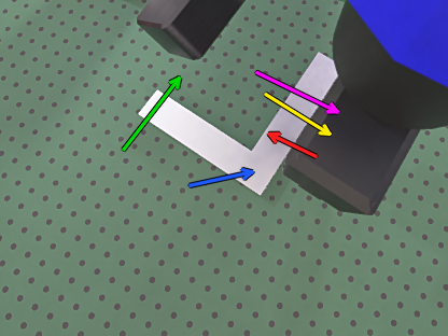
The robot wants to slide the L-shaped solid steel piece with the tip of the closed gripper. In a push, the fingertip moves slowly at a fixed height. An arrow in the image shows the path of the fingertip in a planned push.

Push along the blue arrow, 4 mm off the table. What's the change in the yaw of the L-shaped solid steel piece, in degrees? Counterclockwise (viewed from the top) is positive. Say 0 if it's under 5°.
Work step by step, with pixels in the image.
The push goes from (190, 185) to (251, 172).
In the image, it goes mostly right.
The center of mass is at (251, 127).
The push's line passes below the center of mass.
Pushing right, below the center of mass, turns it counterclockwise.
Answer: 10
